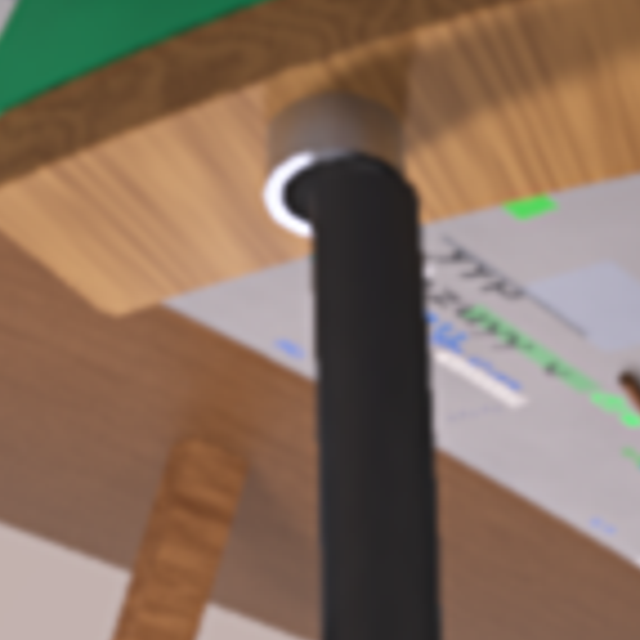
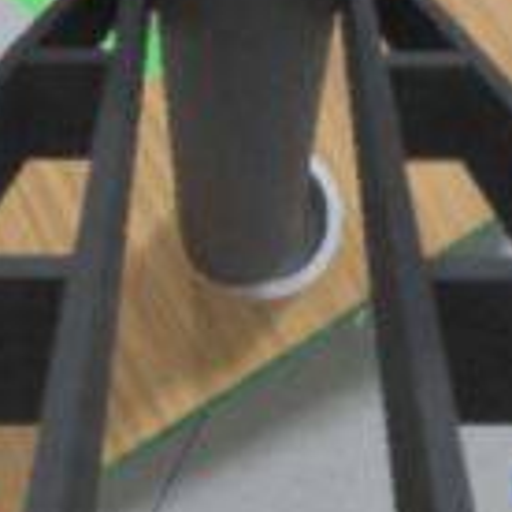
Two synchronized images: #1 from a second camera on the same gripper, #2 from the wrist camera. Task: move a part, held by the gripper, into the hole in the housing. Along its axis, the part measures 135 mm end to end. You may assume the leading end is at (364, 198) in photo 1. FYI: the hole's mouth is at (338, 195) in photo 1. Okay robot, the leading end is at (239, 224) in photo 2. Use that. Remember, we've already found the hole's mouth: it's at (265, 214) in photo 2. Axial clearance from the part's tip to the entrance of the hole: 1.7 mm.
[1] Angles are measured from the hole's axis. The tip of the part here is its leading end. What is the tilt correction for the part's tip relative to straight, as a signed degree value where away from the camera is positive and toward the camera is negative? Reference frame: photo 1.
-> +9.9°
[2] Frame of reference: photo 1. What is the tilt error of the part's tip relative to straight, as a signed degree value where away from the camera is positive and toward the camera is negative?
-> -9.9°
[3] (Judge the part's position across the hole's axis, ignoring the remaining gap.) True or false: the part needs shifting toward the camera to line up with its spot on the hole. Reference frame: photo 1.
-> False
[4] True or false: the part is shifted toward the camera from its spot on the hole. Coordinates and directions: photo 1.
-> True
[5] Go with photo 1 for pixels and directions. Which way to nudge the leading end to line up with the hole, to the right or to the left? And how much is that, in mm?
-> 4.1 mm left
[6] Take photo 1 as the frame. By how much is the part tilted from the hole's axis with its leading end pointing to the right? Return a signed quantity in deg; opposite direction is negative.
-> 0.6
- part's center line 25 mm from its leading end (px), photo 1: (371, 338)
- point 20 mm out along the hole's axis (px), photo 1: (343, 294)
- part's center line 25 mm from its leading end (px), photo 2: (240, 169)
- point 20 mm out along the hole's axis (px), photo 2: (271, 197)
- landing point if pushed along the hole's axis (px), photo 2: (238, 225)
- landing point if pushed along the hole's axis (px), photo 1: (363, 190)
